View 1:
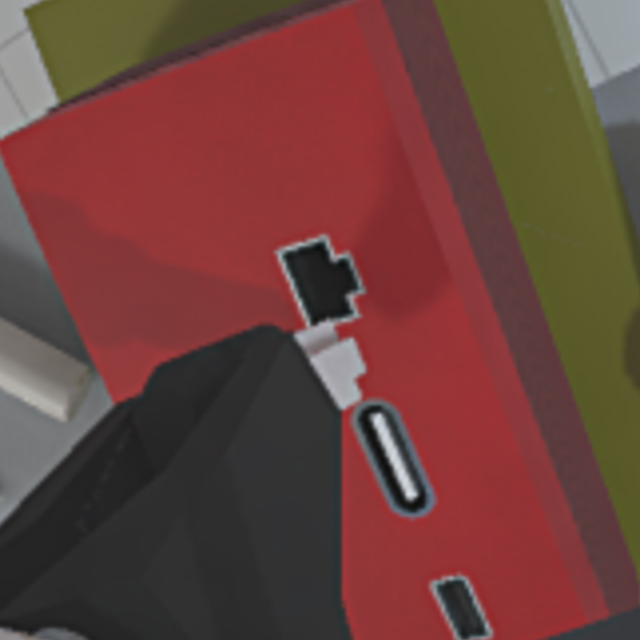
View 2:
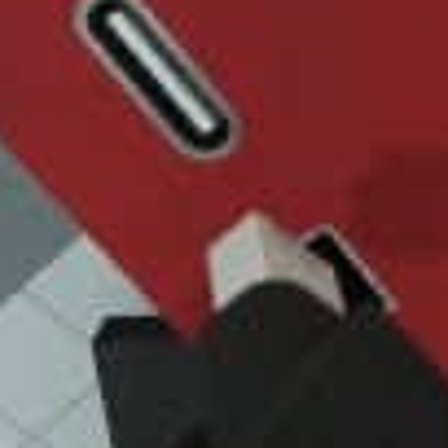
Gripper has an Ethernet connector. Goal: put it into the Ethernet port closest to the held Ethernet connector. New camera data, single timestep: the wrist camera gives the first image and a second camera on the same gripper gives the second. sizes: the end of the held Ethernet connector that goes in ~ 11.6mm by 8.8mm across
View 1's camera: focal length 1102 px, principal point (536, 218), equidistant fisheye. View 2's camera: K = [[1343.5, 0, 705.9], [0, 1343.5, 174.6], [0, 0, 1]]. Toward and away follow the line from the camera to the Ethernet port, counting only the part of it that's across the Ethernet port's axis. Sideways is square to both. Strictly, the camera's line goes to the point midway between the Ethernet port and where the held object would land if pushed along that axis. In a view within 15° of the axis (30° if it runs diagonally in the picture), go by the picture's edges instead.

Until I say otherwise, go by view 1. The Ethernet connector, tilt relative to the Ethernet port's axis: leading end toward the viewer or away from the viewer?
away

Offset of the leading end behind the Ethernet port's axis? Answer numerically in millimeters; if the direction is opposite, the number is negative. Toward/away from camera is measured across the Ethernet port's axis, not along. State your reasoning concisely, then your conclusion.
View 1: leading end at (327, 365), Ethernet port at (317, 284)
View 2: leading end at (271, 258), Ethernet port at (334, 282)
Let g be the gap along the axis, d the offset away from view 1's camera, and s the offset to the right in view 1
s ≈ 6.8 mm
In view 1 it looks 8.8 mm out along the axis: 0.45 g + 0.89 d - 0.04 s = 8.8
In view 2 it looks -0.7 mm out along the axis: 0.52 g - 0.85 d + 0.02 s = -0.7
Solving: g = 8.2 mm, d = 6.0 mm
Answer: 6.0

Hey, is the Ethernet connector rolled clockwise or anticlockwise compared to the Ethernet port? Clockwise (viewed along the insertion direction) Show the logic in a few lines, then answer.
Across its leading end, its midline runs from (312, 326) to (343, 404)
Matched to the Ethernet port, that would run from (315, 324) to (339, 405)
So it's rolled about 6° anticlockwise
Answer: anticlockwise

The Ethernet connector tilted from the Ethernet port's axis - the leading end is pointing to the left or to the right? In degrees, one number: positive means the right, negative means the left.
18

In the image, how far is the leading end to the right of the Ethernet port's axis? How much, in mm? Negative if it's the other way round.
6.8

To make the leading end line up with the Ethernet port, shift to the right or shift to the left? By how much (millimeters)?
left, 6.8 mm
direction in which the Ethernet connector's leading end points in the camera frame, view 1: [0.30, -0.12, 0.95]
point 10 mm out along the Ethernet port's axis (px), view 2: (320, 328)
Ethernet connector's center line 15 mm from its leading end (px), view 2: (289, 345)
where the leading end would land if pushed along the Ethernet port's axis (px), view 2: (285, 222)
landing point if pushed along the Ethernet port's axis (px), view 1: (340, 340)
